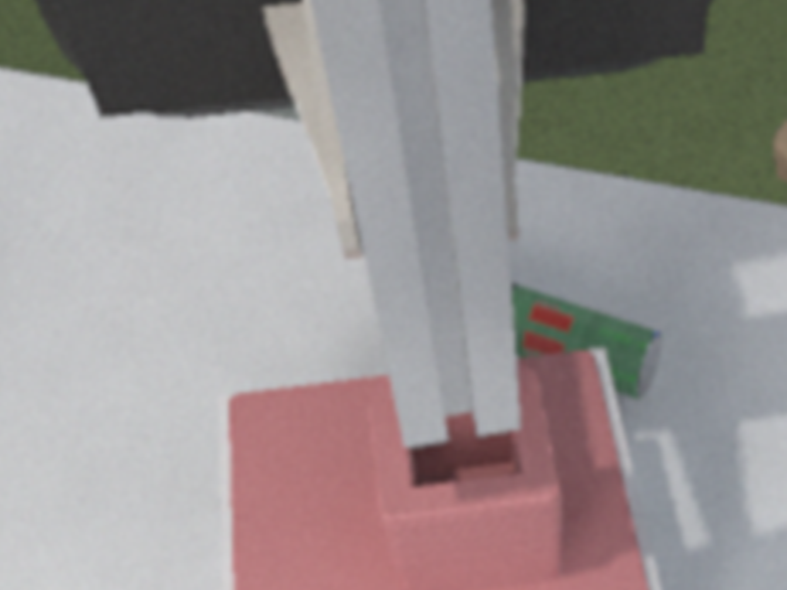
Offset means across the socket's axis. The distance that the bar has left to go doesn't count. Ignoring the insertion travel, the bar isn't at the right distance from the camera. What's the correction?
Move it farther from the camera.

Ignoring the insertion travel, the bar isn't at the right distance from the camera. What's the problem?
It's too close to the camera.

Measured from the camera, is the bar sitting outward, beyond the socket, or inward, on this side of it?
Inward
